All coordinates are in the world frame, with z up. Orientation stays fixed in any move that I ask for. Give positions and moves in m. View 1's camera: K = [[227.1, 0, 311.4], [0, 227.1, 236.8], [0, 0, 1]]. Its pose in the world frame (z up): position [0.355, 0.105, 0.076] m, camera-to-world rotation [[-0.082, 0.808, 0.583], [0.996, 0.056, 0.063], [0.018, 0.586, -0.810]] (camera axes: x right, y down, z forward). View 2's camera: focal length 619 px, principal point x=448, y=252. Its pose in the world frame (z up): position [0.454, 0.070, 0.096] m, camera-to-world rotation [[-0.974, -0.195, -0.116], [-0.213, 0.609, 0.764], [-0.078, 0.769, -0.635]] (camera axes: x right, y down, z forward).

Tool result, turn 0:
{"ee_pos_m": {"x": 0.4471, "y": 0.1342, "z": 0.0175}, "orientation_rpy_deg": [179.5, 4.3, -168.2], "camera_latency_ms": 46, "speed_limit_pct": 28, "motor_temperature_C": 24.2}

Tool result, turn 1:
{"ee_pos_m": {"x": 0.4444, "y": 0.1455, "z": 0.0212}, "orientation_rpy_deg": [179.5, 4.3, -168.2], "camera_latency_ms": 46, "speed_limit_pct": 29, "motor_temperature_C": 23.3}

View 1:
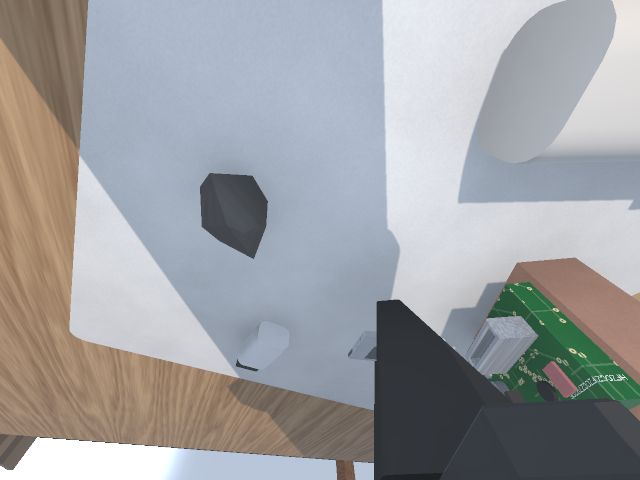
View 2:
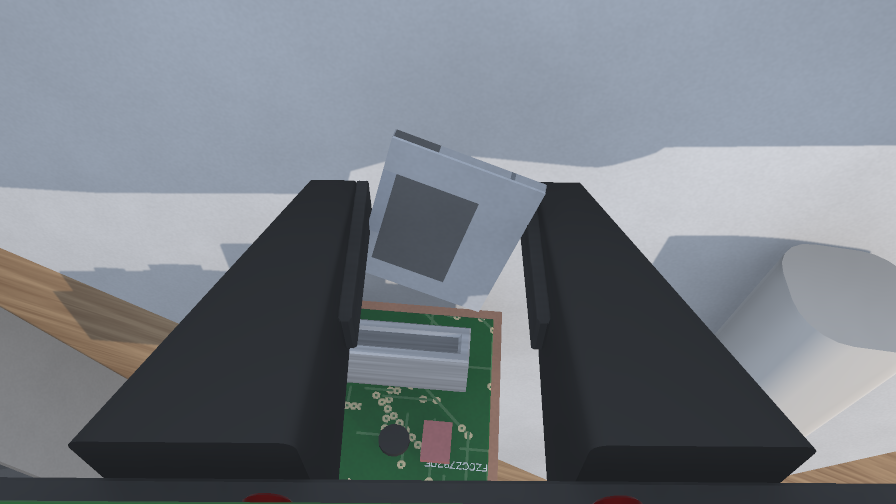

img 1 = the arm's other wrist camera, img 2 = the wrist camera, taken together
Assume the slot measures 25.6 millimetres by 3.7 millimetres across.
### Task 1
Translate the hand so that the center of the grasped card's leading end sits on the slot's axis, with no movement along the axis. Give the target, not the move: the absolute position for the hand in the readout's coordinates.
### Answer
{"x": 0.4490, "y": 0.1464, "z": 0.0185}
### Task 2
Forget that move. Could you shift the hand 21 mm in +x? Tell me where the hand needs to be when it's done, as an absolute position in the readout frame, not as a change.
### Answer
{"x": 0.4654, "y": 0.1455, "z": 0.0212}
